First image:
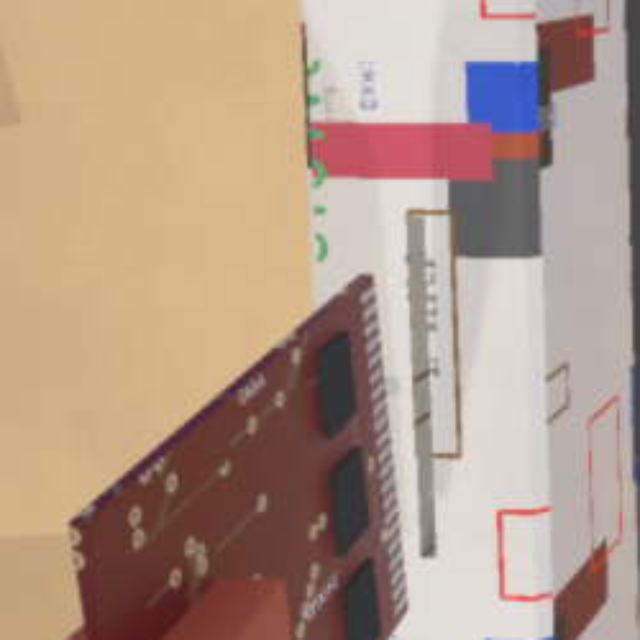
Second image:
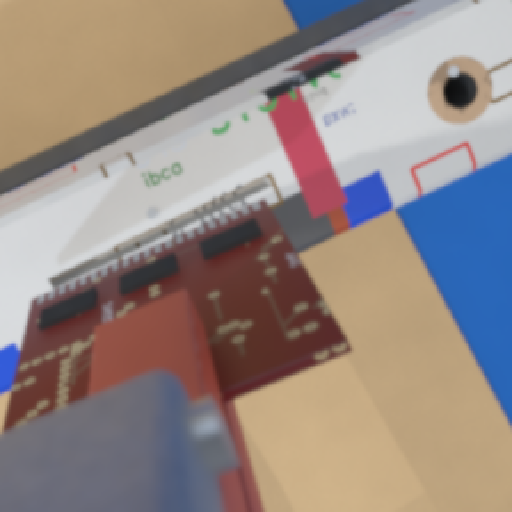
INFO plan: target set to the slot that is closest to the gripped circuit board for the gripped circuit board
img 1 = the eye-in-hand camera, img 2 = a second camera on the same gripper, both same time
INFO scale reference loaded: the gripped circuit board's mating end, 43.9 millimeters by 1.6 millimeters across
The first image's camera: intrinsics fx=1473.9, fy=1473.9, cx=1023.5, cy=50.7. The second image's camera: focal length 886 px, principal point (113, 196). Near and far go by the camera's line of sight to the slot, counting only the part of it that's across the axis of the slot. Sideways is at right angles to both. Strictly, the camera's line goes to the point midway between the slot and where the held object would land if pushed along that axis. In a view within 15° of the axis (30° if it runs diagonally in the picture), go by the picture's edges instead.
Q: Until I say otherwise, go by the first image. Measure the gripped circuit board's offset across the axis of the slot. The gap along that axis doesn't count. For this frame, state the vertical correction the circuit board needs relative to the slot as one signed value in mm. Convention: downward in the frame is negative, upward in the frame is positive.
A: +3.2 mm
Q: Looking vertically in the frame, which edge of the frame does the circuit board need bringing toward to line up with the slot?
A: The top edge
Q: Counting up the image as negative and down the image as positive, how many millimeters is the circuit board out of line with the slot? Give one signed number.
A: +3.2 mm
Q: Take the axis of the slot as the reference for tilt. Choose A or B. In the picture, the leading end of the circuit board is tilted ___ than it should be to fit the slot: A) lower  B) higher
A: B
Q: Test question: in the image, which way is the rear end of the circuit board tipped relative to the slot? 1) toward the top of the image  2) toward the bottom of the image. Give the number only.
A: 2
